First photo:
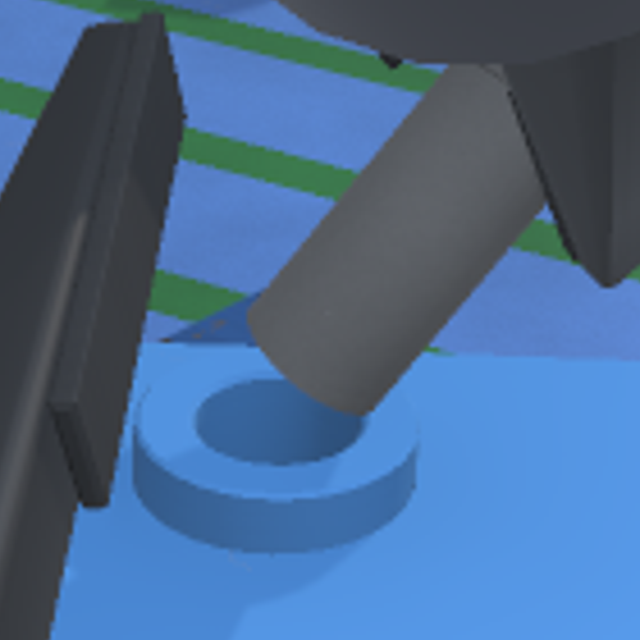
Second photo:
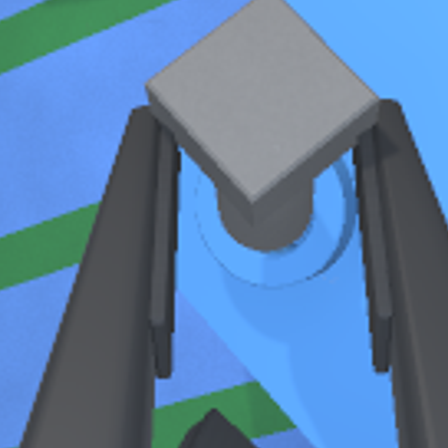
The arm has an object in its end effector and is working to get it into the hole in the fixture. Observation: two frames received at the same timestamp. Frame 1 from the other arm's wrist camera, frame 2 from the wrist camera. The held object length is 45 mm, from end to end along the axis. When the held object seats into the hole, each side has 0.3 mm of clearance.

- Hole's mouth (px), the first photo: (278, 416)
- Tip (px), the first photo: (312, 357)
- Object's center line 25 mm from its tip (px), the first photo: (482, 153)
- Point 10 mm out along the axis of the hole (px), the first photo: (284, 320)
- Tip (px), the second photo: (265, 205)
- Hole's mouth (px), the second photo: (266, 207)
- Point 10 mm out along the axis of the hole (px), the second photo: (240, 214)
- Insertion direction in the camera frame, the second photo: [0.42, -0.03, 0.91]
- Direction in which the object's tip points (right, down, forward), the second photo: [0.03, 0.39, 0.92]
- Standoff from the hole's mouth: 7.0 mm
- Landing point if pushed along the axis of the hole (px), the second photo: (283, 201)
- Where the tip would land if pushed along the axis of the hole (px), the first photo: (308, 424)
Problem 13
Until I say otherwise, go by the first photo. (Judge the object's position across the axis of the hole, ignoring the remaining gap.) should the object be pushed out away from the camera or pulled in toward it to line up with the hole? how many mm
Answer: pushed out away from the camera, 1.2 mm
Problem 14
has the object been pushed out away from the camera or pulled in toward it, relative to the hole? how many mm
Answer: pulled in toward the camera, 1.2 mm
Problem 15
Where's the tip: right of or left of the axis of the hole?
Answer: Right
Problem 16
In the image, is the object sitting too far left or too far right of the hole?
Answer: Right
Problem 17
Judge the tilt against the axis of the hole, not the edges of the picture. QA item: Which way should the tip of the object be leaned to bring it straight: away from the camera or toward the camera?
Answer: The tip should be leaned 3° away from the camera.
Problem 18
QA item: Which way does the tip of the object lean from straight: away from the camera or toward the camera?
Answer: The tip leans 3° toward the camera.
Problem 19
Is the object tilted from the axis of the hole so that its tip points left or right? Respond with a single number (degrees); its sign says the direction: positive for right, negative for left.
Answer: -33
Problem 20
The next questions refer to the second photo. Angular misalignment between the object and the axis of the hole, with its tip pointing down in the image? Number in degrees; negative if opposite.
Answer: 18
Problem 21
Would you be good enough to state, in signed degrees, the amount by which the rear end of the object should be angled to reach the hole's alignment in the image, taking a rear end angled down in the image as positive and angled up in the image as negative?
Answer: +18°
